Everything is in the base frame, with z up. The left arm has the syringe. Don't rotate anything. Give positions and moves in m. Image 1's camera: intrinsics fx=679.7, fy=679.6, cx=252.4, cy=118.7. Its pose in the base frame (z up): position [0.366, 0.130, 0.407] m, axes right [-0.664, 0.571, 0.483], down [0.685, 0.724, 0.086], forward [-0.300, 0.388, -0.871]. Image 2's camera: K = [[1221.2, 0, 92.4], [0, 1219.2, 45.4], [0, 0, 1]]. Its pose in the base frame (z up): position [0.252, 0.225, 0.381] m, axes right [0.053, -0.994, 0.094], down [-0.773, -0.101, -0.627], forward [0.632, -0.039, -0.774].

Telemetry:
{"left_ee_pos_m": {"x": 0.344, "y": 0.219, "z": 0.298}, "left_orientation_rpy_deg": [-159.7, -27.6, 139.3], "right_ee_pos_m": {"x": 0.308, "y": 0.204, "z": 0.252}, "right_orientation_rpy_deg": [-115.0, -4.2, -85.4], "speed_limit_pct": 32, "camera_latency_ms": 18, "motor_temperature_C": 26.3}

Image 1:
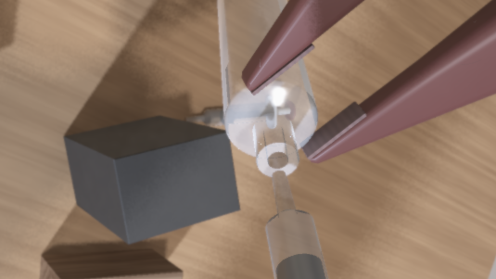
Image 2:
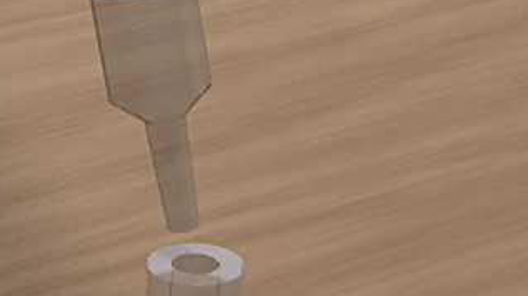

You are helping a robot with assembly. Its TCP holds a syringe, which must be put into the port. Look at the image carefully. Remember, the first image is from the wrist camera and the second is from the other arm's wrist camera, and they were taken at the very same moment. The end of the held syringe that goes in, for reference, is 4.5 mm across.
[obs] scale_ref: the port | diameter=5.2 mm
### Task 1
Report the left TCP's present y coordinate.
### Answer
0.219
